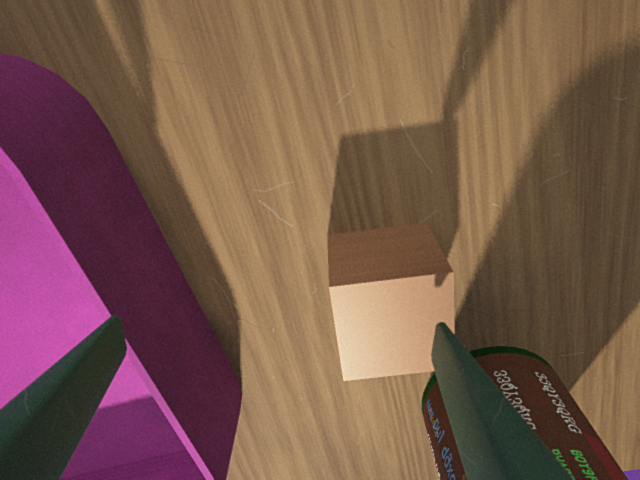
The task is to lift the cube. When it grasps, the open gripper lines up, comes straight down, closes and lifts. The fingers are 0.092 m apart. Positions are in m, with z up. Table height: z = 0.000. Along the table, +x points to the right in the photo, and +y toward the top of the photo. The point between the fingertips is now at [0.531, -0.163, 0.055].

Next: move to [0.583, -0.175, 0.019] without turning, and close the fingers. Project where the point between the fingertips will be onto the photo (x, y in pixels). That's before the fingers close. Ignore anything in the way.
[426, 303]

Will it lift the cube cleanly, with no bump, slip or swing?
Yes

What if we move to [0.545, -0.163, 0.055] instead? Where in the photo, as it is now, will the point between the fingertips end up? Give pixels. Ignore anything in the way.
[327, 336]

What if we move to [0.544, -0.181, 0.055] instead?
[322, 382]

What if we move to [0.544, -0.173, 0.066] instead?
[325, 389]

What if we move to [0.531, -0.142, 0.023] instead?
[284, 229]

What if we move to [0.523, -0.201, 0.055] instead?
[261, 427]

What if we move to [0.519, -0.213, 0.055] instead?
[250, 453]
